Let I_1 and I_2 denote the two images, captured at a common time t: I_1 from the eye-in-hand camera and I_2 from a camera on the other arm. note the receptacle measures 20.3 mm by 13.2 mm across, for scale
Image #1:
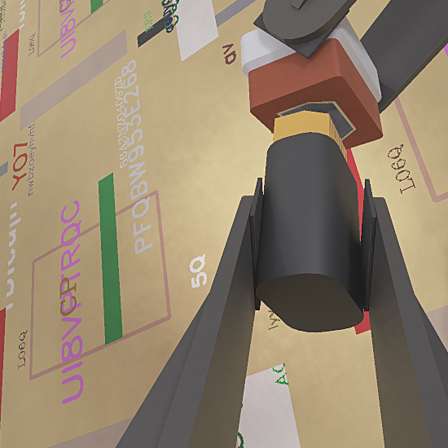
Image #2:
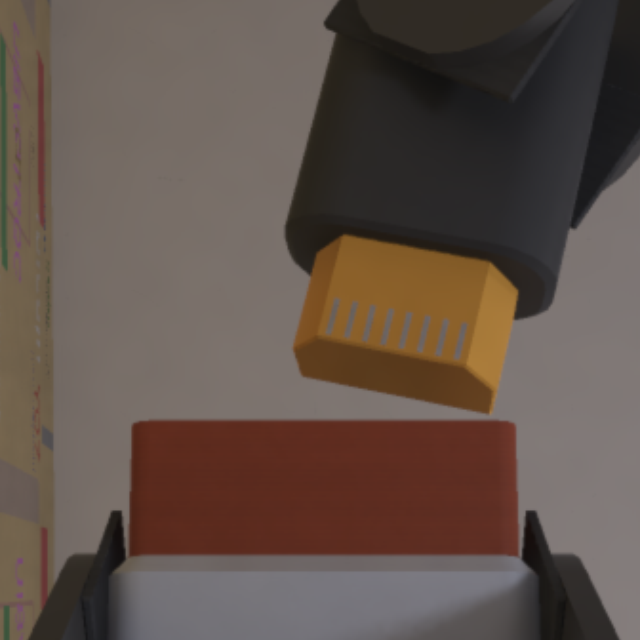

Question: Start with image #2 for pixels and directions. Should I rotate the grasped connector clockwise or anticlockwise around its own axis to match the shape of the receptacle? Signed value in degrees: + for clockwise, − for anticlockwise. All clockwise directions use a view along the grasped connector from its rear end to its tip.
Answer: -5
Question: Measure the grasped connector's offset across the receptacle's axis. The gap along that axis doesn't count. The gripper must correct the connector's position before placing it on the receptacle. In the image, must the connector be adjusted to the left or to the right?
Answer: To the left
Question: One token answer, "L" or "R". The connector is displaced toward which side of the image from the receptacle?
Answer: R
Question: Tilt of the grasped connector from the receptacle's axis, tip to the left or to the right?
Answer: left
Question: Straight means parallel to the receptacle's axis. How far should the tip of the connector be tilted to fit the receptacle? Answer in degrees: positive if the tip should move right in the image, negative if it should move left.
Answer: +14°
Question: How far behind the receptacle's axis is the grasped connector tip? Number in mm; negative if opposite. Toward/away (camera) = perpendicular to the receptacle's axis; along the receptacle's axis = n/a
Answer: -0.1
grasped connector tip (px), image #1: [314, 138]
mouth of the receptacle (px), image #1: [320, 124]
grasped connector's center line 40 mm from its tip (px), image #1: [312, 283]
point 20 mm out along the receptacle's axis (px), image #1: [328, 191]
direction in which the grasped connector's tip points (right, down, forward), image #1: [0.00, -0.80, 0.59]
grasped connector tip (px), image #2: [392, 375]
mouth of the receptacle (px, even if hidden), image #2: [323, 457]
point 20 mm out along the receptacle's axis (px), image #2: [323, 257]
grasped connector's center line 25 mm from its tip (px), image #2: [450, 138]
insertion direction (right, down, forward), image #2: [0.00, 0.99, -0.17]
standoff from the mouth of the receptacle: 8.0 mm
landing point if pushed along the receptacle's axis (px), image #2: [393, 457]
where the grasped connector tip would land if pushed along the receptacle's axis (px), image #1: [311, 111]
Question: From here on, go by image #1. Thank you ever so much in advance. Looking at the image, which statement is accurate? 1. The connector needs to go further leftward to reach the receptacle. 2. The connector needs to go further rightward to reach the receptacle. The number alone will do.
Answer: 2
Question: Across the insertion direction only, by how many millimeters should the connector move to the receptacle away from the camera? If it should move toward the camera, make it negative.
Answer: +6.2 mm
